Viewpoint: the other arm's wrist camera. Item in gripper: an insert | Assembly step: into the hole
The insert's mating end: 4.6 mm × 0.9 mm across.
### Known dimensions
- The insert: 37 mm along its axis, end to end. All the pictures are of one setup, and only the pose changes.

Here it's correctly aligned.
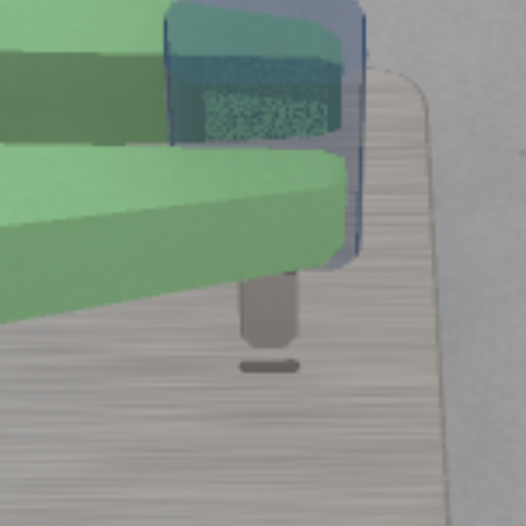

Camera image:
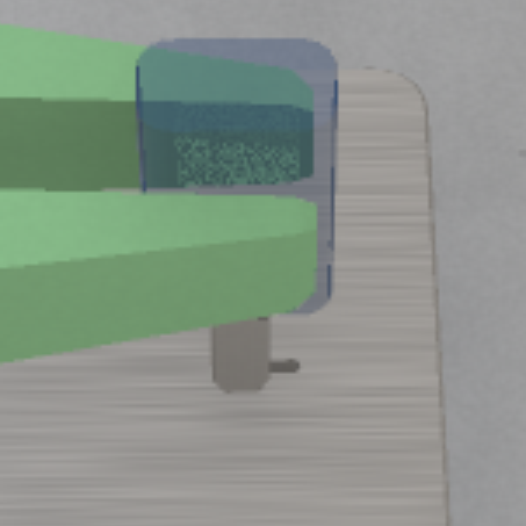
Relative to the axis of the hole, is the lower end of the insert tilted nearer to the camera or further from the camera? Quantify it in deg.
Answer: Nearer, 0.8 degrees
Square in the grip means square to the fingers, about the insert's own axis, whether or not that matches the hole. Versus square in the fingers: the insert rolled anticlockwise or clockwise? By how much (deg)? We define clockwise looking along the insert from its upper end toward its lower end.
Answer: 0.0 degrees
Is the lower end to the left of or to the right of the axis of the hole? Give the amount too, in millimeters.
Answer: Left, 2.3 mm
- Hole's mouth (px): (269, 366)
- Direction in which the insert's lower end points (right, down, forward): [-0.04, 0.61, 0.79]

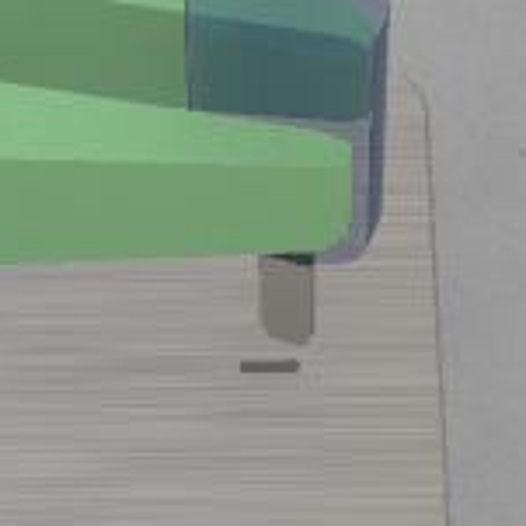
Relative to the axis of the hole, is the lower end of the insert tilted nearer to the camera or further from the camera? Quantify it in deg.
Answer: Nearer, 4.3 degrees
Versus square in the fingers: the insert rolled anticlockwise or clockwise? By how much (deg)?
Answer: Clockwise, 11.0 degrees
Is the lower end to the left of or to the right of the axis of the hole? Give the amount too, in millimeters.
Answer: Right, 1.4 mm
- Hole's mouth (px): (269, 366)
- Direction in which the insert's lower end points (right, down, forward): [-0.03, 0.66, 0.75]

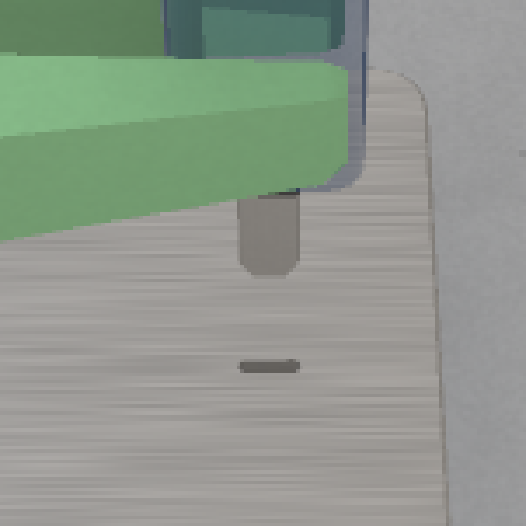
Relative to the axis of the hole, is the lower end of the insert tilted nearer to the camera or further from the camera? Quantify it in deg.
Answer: 0.0 degrees
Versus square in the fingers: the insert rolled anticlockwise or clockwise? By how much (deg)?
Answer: 0.0 degrees
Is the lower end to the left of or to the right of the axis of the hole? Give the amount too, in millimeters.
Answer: Right, 0.1 mm
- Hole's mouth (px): (269, 366)
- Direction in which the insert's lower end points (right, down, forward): [-0.03, 0.60, 0.80]

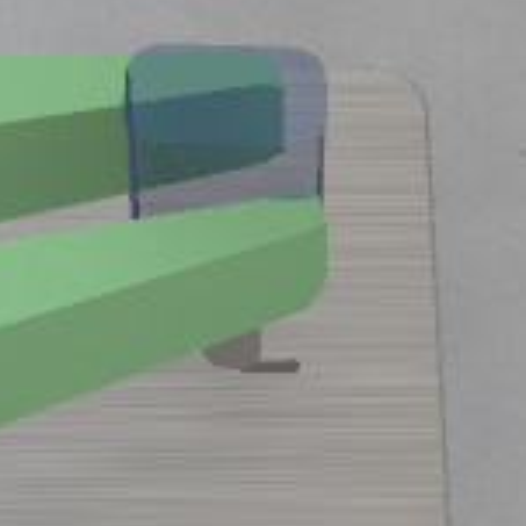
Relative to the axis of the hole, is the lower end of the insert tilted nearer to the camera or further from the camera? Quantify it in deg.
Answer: Further, 4.1 degrees
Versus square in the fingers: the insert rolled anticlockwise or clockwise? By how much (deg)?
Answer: Clockwise, 15.9 degrees
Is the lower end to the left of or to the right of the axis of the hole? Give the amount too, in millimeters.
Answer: Left, 3.0 mm
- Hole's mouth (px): (269, 366)
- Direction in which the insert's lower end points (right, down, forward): [-0.04, 0.55, 0.84]

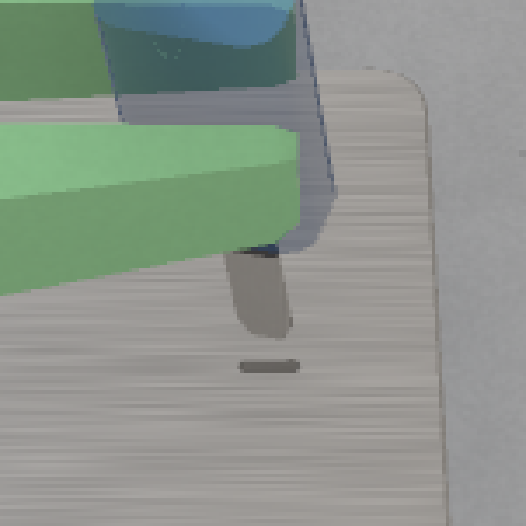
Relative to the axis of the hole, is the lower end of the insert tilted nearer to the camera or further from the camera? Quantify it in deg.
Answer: Nearer, 4.8 degrees
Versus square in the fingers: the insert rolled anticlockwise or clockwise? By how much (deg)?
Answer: Clockwise, 19.2 degrees
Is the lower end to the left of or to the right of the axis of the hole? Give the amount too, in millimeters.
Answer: Left, 0.1 mm
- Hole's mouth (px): (269, 366)
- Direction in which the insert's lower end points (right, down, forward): [0.10, 0.66, 0.74]

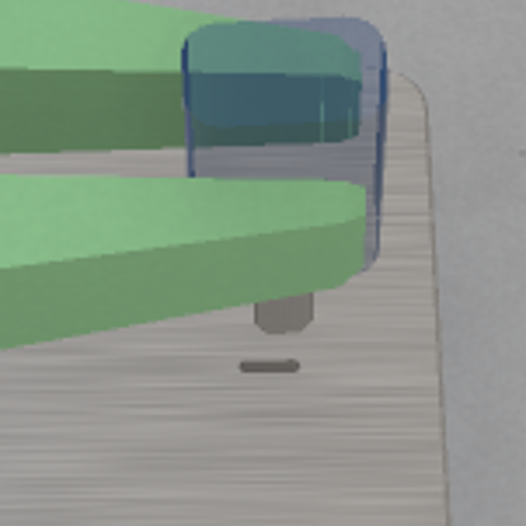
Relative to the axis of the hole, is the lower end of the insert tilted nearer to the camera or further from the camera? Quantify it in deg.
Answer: Further, 6.7 degrees
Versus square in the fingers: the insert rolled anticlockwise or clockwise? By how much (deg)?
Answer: Anticlockwise, 2.9 degrees
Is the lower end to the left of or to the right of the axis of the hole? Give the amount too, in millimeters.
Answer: Right, 1.1 mm
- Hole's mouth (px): (269, 366)
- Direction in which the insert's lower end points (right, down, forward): [-0.04, 0.51, 0.86]

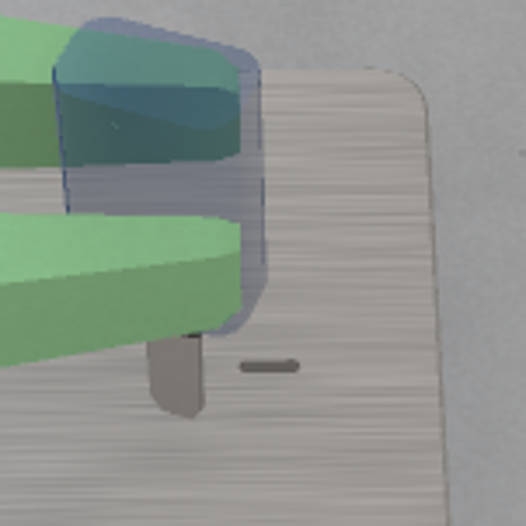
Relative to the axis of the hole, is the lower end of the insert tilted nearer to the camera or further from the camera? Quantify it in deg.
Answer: Nearer, 6.1 degrees
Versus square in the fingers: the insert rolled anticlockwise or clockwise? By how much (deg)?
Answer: Clockwise, 21.4 degrees
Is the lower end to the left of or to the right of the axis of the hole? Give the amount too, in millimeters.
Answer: Left, 7.3 mm
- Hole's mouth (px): (269, 366)
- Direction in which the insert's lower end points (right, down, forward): [-0.01, 0.68, 0.73]
